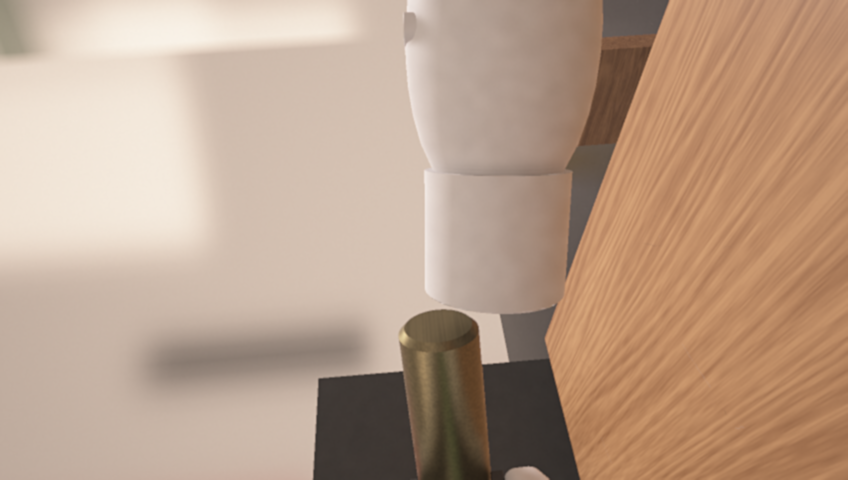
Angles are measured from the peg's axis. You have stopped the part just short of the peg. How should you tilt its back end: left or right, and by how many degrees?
Left, 6°
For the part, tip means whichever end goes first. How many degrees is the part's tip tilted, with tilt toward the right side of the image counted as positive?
-6°
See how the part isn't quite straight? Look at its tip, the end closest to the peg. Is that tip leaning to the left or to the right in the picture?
Left
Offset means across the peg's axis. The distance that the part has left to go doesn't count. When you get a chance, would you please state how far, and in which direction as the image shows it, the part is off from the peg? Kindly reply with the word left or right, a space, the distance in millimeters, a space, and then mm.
right 8 mm
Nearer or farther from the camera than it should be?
farther
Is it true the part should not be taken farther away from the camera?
Yes
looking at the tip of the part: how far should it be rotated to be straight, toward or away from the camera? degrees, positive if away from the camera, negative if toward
+6°
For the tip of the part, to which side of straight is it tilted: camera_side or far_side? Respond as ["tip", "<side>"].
["tip", "camera_side"]
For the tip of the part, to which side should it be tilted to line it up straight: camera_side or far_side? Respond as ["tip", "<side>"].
["tip", "far_side"]
